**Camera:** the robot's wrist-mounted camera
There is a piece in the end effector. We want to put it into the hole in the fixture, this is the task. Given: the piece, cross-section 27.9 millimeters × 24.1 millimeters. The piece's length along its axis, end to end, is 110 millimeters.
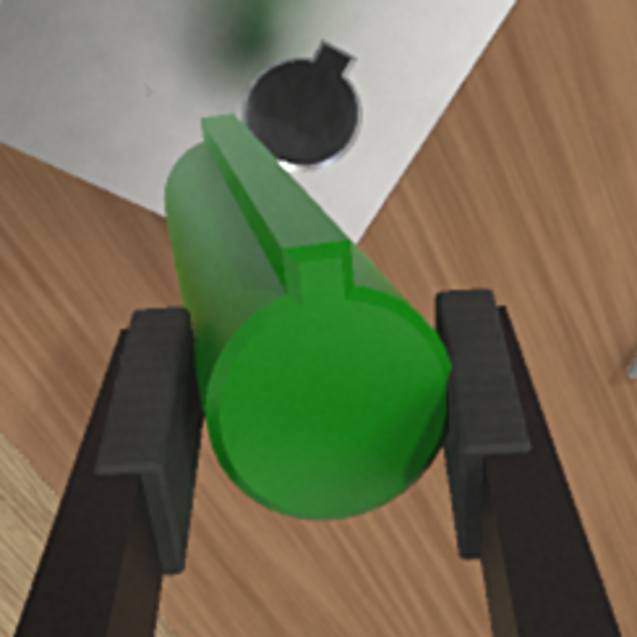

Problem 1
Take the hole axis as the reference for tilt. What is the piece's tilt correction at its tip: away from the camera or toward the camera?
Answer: The tip needs 19° toward the camera.

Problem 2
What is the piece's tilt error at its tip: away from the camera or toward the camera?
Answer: The tip is off by 19° away from the camera.

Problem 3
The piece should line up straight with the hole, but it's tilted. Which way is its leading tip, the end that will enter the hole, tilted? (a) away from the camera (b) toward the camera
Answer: a

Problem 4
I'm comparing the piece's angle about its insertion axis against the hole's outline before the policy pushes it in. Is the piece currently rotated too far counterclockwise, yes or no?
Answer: Yes.

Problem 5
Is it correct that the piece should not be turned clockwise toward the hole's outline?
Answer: No

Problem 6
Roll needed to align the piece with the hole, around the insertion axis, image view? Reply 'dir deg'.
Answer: cw 33

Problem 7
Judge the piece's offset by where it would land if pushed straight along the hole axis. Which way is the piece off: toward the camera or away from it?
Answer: Away from the camera, 3.0 mm.

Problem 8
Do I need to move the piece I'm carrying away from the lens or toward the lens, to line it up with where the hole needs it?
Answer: I need to move it toward the lens.

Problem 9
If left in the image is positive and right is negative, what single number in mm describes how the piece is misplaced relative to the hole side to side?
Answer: +13.6 mm

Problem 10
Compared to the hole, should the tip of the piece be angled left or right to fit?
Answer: Right.

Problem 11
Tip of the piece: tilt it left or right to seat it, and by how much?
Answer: Right by 8°

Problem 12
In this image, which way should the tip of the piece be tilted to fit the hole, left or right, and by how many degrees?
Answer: Right, 8 degrees
